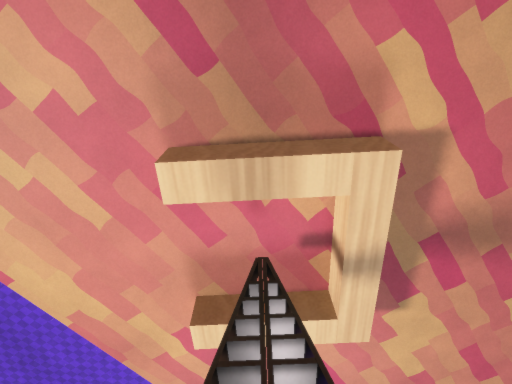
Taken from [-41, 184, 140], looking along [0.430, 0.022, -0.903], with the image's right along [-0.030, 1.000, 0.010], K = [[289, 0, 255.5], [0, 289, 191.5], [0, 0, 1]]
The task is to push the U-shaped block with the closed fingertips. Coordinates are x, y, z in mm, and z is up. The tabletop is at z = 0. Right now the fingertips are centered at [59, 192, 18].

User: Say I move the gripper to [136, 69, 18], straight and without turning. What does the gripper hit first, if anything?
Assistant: Nothing

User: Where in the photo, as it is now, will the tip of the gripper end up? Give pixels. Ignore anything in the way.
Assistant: [65, 356]

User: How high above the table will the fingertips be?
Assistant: 18 mm
